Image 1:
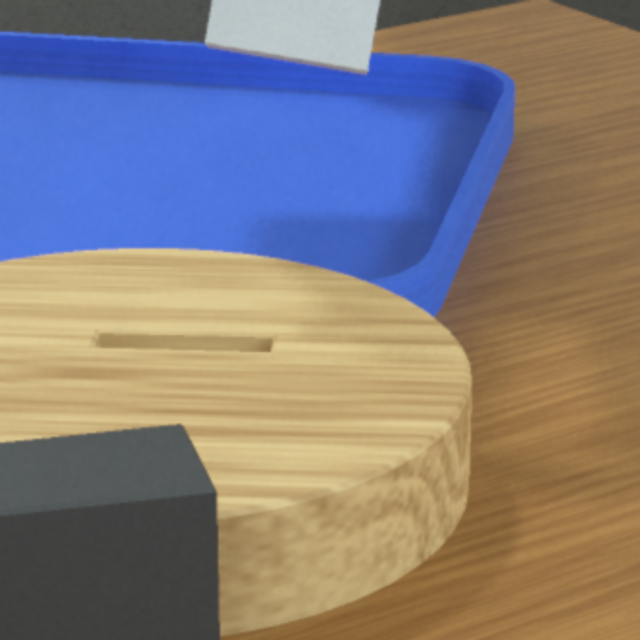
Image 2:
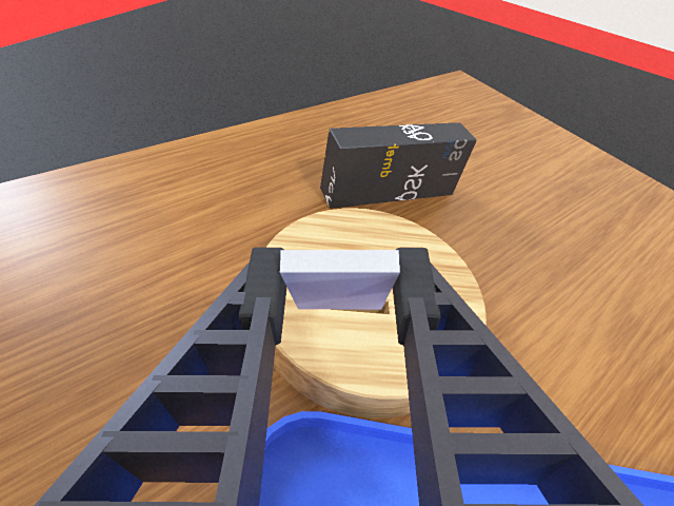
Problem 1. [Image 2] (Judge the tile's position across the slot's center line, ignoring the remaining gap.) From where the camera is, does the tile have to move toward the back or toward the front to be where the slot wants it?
back
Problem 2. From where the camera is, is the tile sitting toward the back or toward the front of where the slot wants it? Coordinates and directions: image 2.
front
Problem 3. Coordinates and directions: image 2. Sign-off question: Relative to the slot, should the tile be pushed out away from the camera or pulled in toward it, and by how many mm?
Out away from the camera, 31 mm
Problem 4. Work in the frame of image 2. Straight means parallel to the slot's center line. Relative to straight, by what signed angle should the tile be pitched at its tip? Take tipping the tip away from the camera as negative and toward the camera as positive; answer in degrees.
+26°
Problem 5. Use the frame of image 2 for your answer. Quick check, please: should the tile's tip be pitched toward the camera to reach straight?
Yes
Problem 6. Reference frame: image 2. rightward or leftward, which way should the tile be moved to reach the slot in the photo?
rightward
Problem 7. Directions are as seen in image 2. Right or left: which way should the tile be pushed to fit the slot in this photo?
It should be pushed to the right.
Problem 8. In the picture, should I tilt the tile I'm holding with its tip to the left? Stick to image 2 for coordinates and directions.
Yes
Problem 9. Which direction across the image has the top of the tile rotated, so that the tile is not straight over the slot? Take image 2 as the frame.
Left
